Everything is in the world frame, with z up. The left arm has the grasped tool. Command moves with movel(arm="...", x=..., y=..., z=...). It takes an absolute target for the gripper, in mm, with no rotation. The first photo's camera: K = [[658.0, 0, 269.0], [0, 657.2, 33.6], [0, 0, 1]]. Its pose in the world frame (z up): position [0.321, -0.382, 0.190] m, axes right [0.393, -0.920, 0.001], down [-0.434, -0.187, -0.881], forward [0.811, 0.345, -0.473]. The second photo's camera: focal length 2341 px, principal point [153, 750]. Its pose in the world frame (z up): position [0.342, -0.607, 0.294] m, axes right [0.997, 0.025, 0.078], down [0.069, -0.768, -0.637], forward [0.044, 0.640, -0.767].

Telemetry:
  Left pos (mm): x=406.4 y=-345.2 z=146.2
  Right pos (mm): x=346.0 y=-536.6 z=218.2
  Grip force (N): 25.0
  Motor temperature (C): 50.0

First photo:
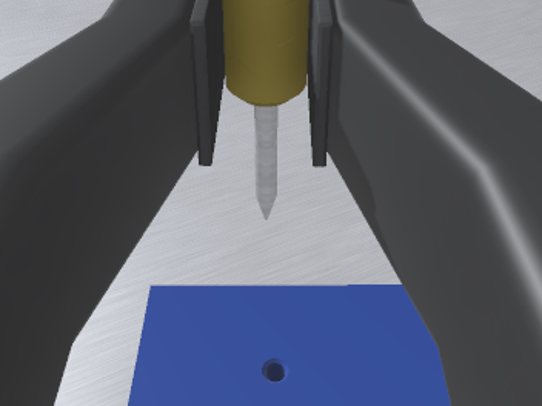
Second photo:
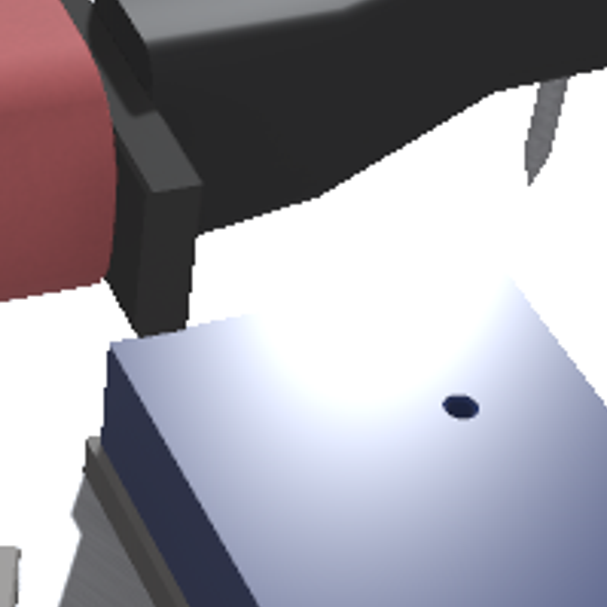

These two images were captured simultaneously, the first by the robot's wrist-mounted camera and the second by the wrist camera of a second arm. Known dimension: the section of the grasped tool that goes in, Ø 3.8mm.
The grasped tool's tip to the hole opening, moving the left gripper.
movel(arm="left", x=403.7, y=-348.3, z=109.4)
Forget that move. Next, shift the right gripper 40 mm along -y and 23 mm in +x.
movel(arm="right", x=369.0, y=-576.6, z=218.2)
